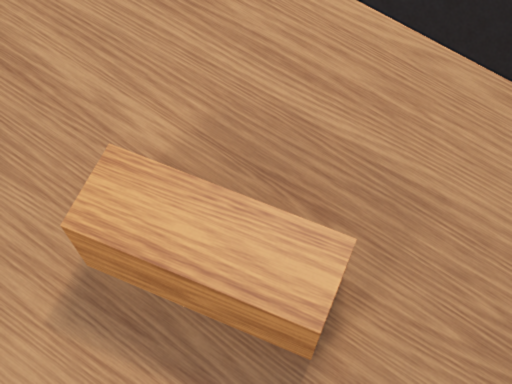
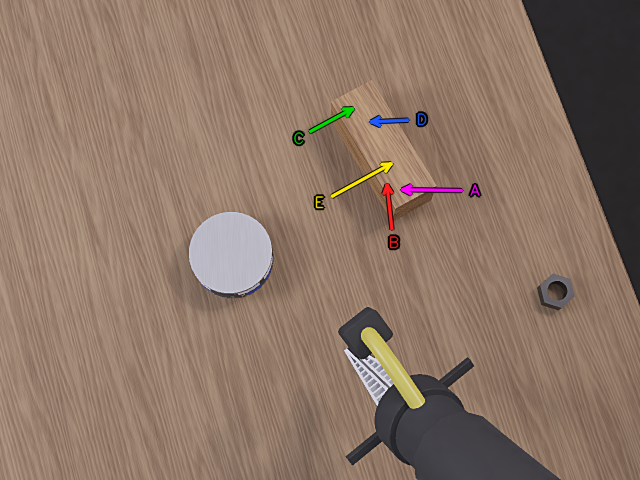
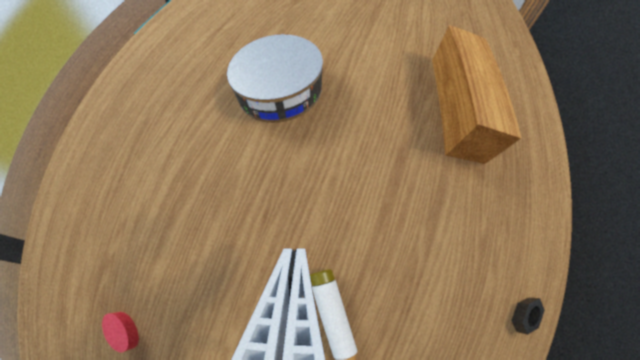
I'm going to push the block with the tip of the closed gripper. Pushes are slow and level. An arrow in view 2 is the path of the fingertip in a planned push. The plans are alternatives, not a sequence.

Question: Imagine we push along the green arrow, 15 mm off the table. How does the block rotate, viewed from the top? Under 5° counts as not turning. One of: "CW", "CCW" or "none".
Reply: CW

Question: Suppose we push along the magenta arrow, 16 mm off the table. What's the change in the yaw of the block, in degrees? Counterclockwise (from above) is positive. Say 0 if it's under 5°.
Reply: -20

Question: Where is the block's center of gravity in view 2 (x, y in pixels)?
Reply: [381, 151]
